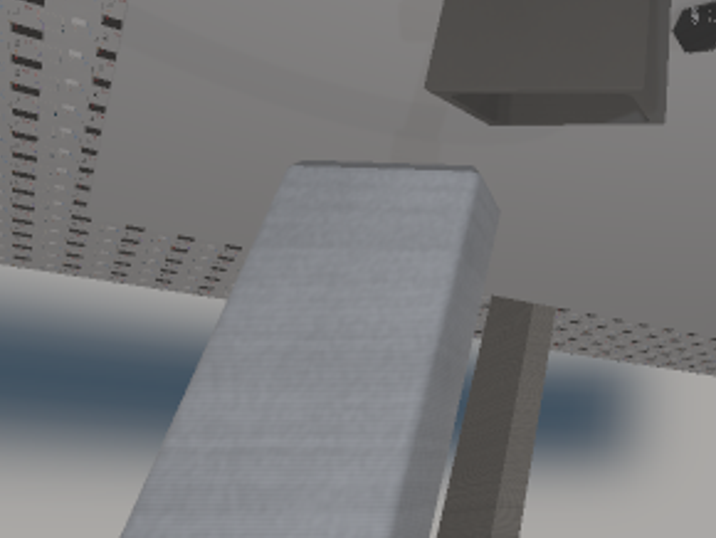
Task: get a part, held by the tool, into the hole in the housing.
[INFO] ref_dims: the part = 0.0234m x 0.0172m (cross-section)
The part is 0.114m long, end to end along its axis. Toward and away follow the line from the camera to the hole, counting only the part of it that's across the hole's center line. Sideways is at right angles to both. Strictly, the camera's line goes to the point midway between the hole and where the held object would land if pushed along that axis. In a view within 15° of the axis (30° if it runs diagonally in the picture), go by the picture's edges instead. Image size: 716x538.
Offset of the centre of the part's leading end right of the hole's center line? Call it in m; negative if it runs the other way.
-0.018
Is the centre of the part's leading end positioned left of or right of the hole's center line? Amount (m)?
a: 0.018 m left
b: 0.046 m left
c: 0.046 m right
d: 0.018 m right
a
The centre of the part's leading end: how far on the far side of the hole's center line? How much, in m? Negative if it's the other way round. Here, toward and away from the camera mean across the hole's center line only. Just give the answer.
0.007
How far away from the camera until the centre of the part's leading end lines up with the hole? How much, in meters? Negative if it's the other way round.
-0.007
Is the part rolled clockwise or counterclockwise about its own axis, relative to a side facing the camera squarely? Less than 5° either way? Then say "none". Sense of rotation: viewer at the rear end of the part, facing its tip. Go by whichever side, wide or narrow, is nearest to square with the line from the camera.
Counterclockwise
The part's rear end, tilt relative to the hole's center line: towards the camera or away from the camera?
Towards
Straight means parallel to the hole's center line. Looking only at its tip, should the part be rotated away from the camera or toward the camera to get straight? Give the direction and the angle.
Toward the camera, 12°
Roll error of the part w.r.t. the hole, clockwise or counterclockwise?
Clockwise
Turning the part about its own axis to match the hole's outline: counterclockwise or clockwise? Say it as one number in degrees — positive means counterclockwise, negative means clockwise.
8
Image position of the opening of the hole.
(556, 109)
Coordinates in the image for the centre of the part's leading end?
(405, 183)
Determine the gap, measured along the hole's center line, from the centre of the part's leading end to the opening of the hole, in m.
0.010 m
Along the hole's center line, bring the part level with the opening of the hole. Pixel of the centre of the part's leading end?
(422, 109)
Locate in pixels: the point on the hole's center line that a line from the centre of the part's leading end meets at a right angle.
(547, 183)
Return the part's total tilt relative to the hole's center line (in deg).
13°
